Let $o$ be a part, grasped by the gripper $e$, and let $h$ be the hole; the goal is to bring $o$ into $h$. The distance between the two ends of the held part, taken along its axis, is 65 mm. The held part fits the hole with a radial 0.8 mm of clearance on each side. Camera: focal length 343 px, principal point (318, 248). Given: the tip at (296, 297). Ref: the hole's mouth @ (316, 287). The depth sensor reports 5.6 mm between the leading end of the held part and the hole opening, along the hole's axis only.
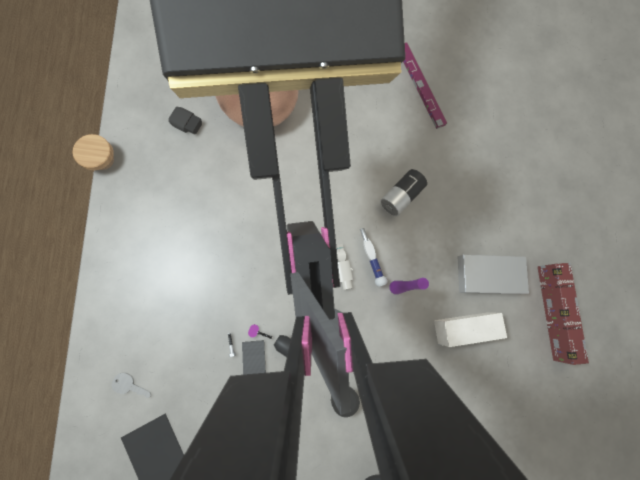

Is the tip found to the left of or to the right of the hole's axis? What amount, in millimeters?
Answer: 11.0 mm left
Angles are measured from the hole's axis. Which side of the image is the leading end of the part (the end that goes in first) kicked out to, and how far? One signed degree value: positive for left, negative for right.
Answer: 8°
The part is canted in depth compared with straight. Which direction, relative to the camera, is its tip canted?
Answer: Toward the camera
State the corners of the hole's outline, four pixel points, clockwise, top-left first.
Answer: (308, 262), (319, 261), (323, 310), (313, 312)
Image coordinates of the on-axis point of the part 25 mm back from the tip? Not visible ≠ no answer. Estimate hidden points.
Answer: (310, 322)
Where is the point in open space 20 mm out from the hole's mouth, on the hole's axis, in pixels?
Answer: (322, 305)
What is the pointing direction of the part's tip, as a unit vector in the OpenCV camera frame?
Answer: [-0.30, -0.32, 0.90]
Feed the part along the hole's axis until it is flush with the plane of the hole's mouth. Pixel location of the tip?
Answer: (295, 292)
